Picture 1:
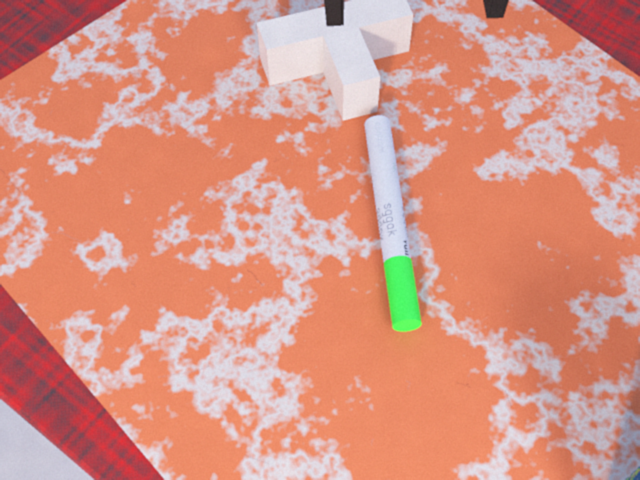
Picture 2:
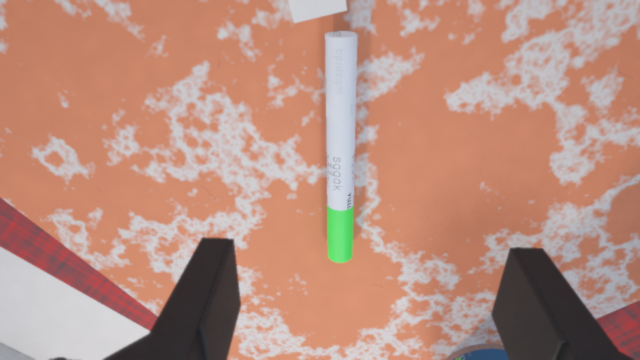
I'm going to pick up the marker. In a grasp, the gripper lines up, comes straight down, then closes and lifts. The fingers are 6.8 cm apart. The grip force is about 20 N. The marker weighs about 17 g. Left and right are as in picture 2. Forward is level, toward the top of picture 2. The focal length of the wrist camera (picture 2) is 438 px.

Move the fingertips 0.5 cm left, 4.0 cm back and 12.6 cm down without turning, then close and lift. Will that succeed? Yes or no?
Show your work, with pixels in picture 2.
Open fingertips: (280, 174) and (402, 178)
Their height above the table: 2.1 cm
Way in: clear.
Between the pads: nothing. They close 0.5 cm short of it.
Answer: No
